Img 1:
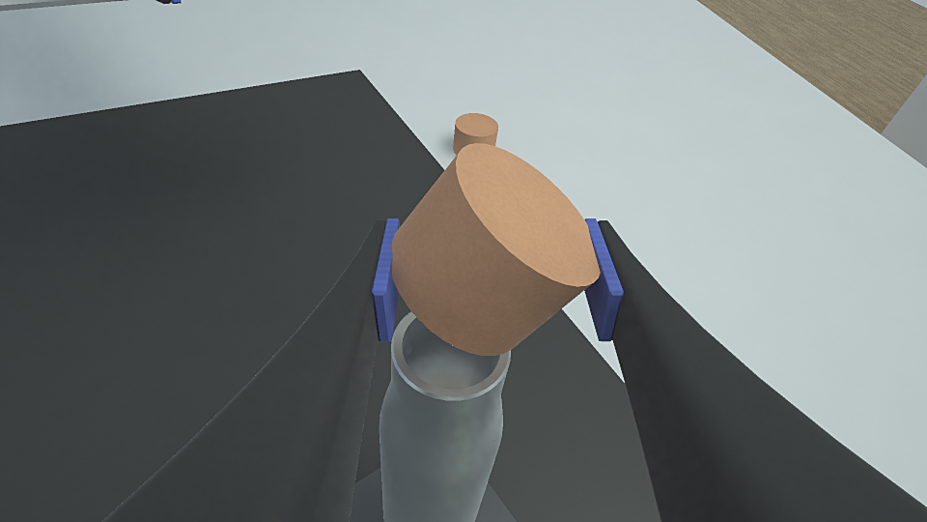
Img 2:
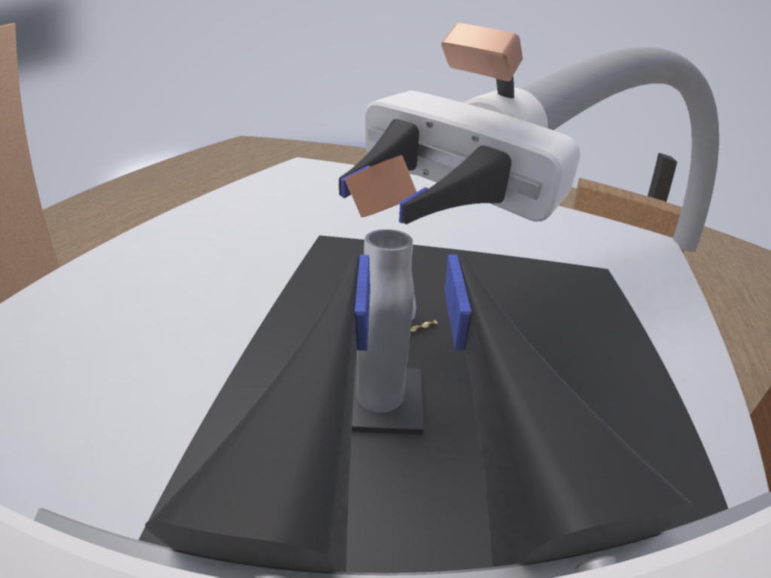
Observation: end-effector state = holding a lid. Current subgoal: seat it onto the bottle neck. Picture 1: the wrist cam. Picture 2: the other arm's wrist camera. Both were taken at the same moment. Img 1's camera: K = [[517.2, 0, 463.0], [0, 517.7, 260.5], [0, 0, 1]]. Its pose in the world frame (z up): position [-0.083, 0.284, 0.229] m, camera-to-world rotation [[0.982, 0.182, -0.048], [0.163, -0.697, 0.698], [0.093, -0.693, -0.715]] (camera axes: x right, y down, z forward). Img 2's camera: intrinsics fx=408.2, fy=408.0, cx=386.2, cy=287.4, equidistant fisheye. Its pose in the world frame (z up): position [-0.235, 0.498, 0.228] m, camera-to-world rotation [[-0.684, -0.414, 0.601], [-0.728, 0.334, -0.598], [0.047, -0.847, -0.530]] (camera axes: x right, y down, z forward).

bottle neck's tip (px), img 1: [451, 345]
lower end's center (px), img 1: [459, 284]
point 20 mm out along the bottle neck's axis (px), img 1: [459, 287]
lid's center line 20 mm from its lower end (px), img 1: [522, 220]
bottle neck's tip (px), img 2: [388, 238]
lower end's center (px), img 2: [389, 205]
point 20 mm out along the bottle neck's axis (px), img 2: [390, 205]
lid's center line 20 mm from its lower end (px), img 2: [375, 171]
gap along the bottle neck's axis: 19.7 mm
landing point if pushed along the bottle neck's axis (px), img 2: [387, 239]
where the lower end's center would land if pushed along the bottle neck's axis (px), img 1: [452, 341]
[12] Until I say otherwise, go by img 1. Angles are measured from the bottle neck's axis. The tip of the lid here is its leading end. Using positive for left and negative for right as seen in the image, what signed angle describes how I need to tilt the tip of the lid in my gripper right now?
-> -29.2°
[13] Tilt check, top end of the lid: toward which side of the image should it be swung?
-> Left
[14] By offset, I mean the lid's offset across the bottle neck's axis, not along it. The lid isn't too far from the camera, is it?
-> Yes, it is.
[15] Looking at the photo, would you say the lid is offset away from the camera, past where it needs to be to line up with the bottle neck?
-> Yes
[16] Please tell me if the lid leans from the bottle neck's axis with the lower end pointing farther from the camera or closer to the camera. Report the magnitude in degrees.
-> closer, 6.1°
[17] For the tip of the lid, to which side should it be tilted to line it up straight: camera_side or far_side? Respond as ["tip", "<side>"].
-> ["tip", "far_side"]
